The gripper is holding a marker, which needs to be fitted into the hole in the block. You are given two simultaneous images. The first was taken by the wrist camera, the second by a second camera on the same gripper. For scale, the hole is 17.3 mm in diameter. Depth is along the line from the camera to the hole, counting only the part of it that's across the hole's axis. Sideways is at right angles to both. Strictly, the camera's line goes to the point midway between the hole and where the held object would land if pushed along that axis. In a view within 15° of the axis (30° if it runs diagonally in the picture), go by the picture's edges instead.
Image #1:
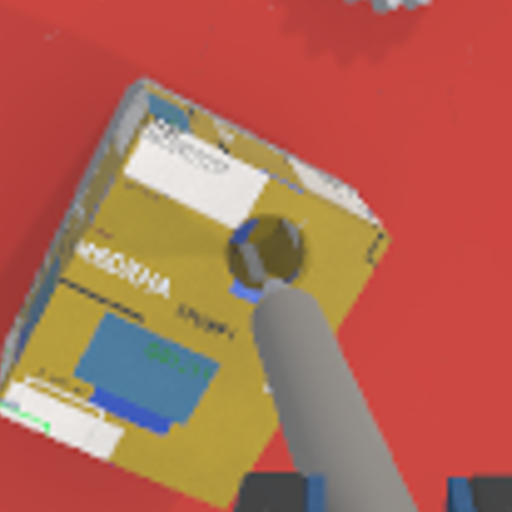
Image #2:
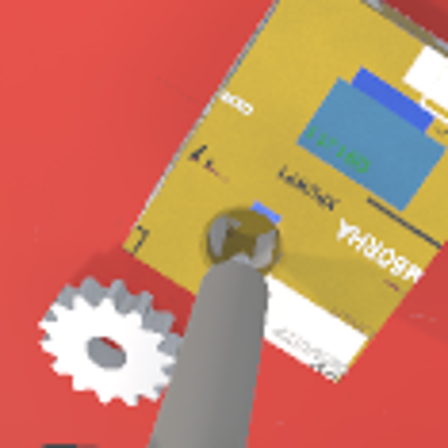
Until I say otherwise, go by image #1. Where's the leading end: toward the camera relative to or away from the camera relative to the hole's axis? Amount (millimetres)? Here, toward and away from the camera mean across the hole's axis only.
away, 1 mm

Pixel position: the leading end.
(269, 276)

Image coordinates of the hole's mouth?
(266, 256)

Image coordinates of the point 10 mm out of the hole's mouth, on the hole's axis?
(273, 273)

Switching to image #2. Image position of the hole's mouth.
(243, 247)

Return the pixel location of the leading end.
(243, 253)

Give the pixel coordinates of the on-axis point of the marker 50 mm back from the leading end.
(221, 349)

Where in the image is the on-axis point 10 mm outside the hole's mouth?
(239, 262)

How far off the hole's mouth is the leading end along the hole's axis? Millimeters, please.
8 mm

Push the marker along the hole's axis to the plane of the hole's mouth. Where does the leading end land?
(246, 241)

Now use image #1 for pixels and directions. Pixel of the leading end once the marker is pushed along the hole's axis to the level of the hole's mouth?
(263, 263)

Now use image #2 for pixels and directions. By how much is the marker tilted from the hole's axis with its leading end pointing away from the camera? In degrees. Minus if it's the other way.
0
